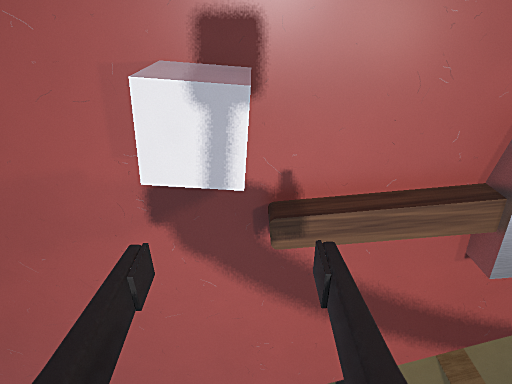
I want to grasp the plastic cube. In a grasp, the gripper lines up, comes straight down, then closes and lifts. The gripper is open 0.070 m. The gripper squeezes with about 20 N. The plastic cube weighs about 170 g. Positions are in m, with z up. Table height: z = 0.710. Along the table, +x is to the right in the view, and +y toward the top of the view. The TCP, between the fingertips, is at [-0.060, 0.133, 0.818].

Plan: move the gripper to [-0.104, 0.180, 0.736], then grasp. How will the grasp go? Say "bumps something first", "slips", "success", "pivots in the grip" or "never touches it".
bumps something first

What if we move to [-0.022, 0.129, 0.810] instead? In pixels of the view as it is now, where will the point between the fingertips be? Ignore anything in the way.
[315, 252]

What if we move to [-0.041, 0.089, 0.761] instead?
[268, 251]

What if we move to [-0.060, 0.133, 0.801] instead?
[234, 234]

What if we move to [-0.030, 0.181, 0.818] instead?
[311, 153]

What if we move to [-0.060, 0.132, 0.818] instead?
[233, 258]

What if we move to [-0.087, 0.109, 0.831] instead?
[169, 320]

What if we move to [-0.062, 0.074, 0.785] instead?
[236, 296]
